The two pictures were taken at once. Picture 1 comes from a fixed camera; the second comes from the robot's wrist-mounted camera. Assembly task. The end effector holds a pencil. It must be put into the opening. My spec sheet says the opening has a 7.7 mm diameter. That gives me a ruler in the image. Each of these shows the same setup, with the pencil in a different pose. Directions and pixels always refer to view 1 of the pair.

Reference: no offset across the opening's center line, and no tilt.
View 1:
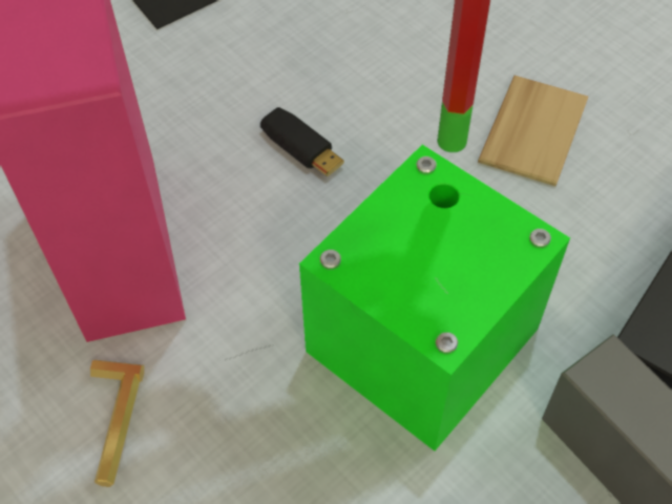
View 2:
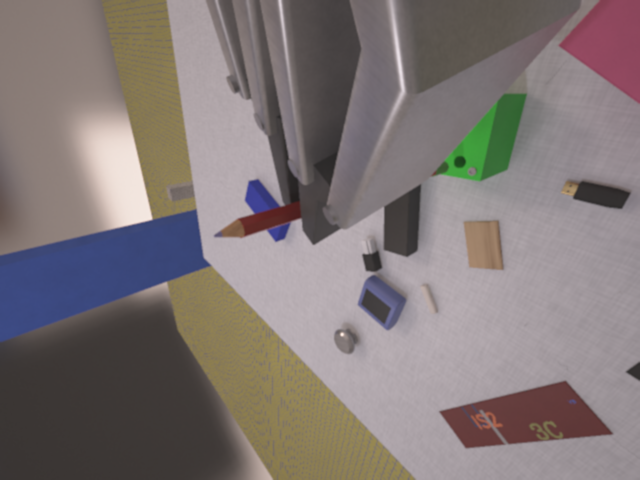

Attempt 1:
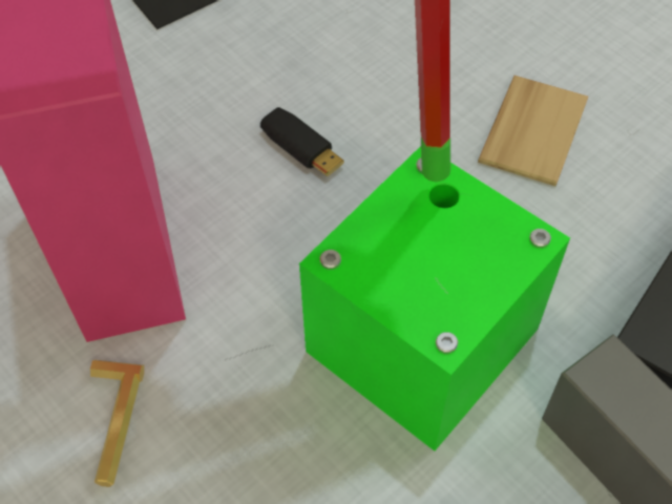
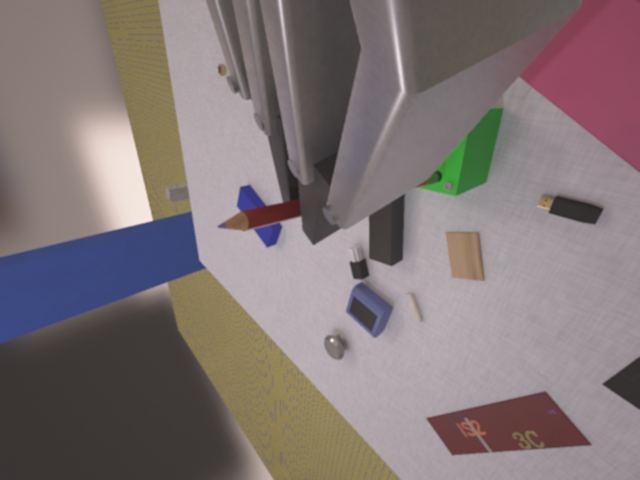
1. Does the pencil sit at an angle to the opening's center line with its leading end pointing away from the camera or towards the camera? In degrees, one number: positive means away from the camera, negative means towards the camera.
+2
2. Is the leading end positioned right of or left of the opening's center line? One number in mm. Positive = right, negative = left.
-2.7
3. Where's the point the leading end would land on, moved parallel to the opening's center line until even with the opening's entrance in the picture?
[433, 192]
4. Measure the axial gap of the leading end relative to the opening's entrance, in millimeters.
8.3 mm

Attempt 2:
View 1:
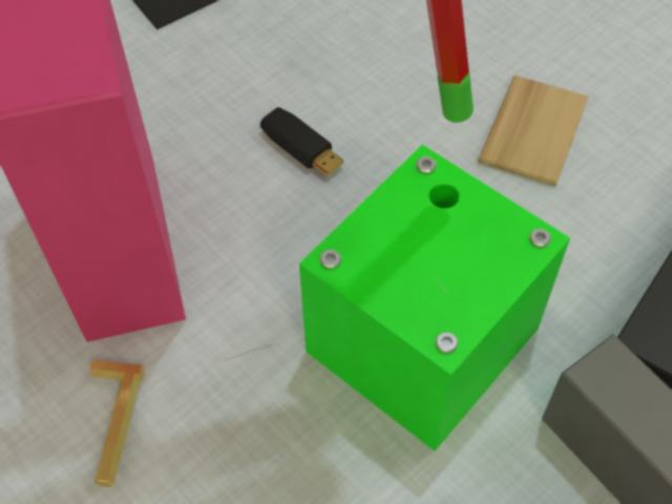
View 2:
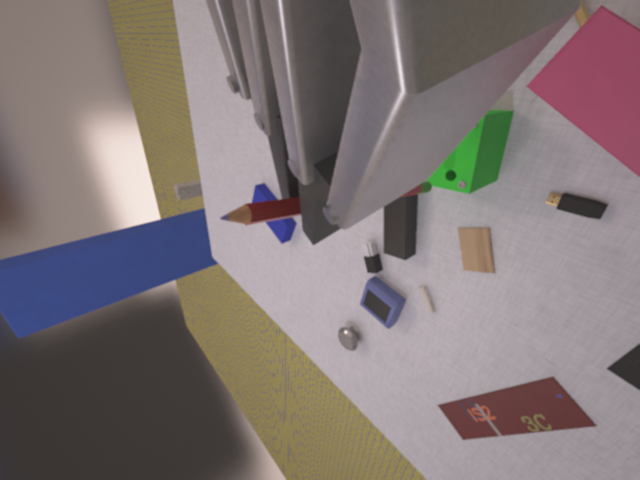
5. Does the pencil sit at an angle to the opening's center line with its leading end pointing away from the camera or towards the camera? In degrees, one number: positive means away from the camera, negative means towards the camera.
+5
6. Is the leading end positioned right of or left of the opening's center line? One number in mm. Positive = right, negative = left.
+0.5
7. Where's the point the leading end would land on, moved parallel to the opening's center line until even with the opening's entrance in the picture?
[446, 191]
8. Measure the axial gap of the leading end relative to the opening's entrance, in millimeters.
30.1 mm

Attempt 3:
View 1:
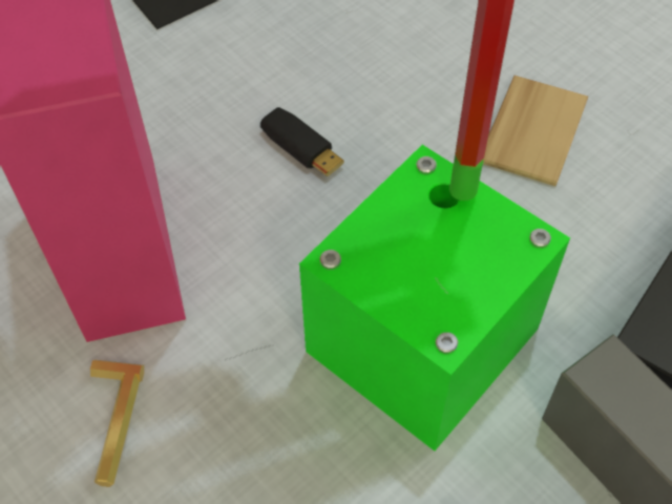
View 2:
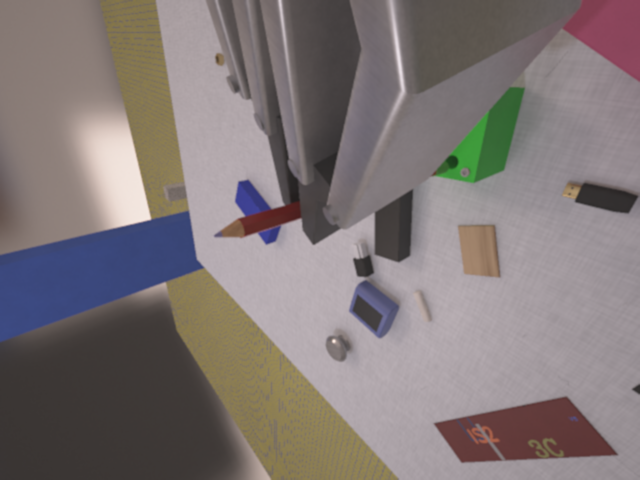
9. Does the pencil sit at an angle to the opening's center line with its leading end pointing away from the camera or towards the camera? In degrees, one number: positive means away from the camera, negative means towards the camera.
0
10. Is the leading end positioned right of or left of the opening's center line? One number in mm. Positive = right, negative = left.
+4.6
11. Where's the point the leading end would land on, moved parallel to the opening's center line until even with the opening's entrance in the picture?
[462, 195]
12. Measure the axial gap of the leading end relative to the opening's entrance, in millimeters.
1.6 mm
